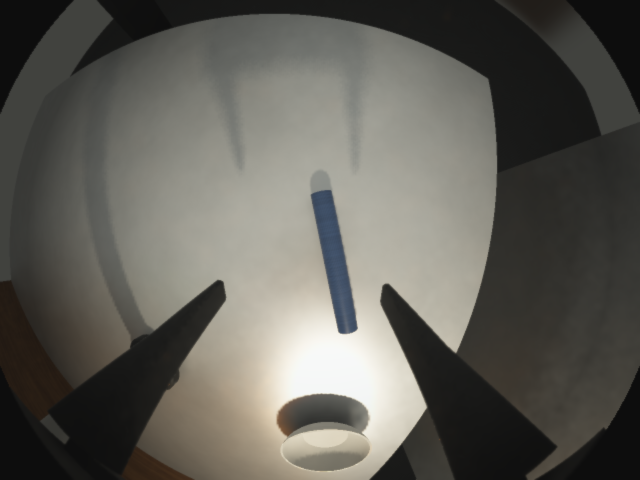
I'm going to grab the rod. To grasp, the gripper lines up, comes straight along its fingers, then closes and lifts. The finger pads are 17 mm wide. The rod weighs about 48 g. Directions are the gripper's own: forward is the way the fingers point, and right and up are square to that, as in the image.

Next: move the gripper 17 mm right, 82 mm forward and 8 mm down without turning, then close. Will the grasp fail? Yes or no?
No

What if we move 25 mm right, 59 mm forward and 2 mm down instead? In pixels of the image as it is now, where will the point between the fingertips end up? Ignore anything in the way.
[334, 263]

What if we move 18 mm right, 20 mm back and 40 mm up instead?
[333, 241]

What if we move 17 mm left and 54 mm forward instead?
[285, 262]

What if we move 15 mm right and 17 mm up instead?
[326, 269]

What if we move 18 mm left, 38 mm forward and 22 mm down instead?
[283, 293]

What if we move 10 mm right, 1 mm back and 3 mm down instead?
[316, 300]

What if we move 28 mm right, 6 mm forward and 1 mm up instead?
[344, 288]

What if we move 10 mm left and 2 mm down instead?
[285, 296]
